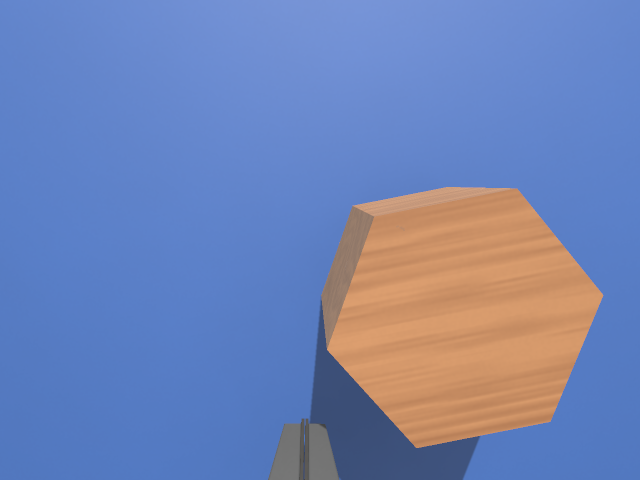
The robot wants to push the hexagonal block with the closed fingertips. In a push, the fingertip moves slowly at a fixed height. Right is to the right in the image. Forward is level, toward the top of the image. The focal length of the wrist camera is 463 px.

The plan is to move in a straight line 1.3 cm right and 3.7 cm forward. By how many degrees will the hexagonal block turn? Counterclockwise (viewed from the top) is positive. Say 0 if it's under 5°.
-22
